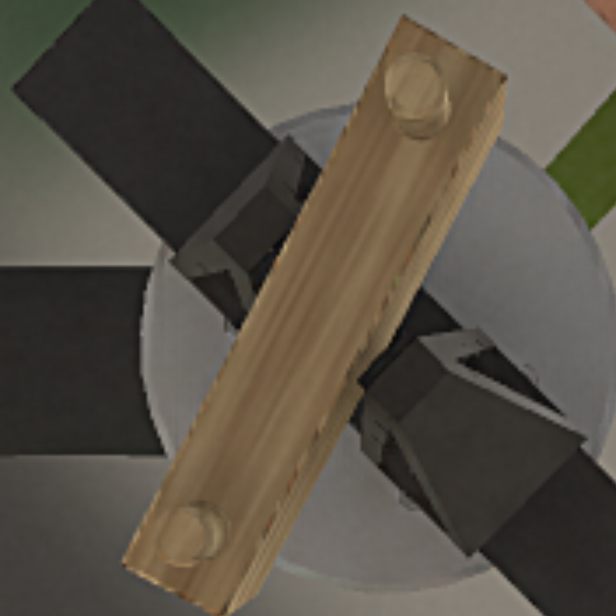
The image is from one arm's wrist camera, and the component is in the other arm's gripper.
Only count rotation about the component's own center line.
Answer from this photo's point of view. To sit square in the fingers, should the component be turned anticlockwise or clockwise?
clockwise

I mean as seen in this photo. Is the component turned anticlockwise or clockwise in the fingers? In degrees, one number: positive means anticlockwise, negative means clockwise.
+16
